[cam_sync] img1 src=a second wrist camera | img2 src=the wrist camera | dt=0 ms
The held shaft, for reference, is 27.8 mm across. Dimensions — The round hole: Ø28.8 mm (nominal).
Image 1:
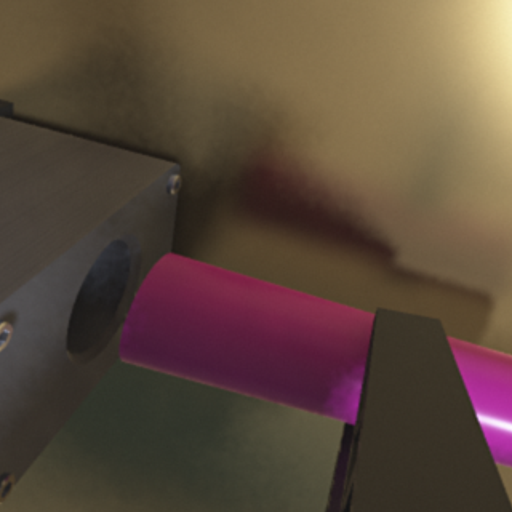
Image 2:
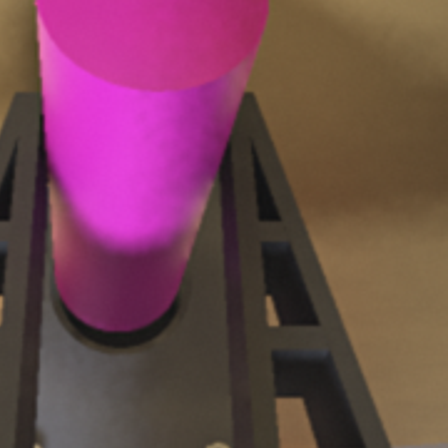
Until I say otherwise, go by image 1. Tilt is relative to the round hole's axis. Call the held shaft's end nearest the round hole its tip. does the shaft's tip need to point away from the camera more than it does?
yes
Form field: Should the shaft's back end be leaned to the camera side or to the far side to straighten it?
The back end should be leaned 2° to the camera side.
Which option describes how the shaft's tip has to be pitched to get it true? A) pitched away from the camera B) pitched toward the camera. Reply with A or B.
A
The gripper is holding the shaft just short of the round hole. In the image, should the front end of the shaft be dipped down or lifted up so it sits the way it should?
down
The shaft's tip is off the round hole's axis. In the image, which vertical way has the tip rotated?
Up
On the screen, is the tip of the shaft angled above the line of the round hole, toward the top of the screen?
Yes
